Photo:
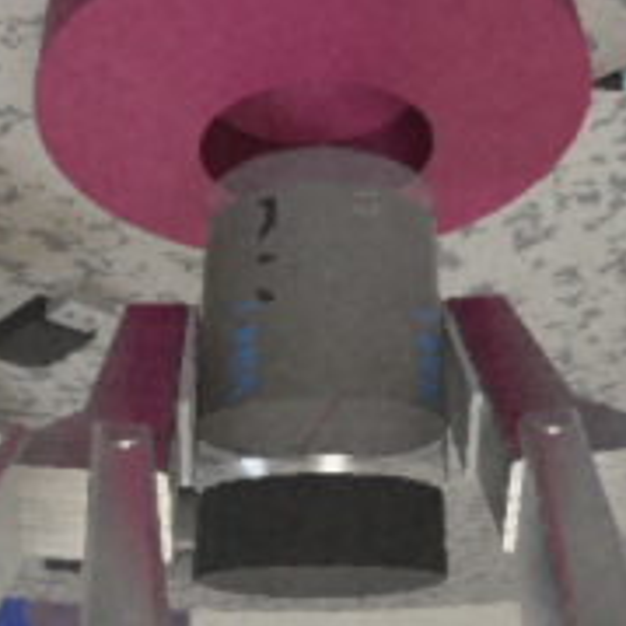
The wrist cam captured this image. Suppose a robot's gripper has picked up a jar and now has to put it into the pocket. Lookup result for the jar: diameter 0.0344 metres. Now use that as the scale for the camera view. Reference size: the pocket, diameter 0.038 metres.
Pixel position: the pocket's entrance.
(316, 152)
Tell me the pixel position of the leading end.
(319, 195)
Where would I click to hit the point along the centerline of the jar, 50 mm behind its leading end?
(320, 512)
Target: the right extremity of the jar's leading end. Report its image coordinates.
(418, 192)
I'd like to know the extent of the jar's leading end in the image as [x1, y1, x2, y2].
[221, 145, 417, 237]
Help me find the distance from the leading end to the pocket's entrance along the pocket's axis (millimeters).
10 mm
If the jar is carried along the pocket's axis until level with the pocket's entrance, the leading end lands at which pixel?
(317, 144)
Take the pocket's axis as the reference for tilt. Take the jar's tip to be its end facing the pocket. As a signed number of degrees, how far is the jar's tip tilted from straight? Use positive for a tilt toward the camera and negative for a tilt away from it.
+3°
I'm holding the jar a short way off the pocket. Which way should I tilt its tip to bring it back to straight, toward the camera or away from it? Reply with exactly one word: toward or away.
away
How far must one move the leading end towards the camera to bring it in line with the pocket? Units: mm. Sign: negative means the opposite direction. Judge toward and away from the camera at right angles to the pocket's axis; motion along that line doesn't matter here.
-2
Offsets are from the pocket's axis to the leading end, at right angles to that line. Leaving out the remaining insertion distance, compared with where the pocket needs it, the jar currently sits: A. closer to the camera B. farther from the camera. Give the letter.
A
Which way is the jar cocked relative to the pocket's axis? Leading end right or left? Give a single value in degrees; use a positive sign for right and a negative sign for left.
2
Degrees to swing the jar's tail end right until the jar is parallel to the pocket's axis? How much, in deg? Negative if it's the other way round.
2
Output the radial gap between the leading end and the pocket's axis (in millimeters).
2 mm
